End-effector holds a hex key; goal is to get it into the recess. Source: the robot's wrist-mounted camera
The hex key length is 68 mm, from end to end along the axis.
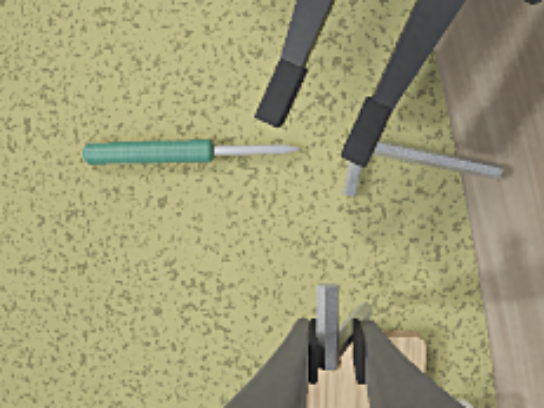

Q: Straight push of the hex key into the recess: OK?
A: Not yet. Tilt the hex key's tail end 15° right and 3° to the far side, pivoting on its leading end. Shift the hex key 17 mm left and 23 mm to the far side. Then slide it straight in.

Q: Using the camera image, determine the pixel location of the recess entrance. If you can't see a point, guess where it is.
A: (334, 364)

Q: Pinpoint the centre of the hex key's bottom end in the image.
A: (366, 309)

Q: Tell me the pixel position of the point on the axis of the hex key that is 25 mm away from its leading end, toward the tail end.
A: (354, 324)

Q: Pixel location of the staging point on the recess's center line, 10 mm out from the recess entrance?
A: (335, 371)

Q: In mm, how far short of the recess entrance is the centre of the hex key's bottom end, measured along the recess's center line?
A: Can't tell exactly from this far: probably 0 to 16 mm. A closer look would settle it.

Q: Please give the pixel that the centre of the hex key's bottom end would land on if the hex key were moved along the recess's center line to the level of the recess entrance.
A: (365, 307)
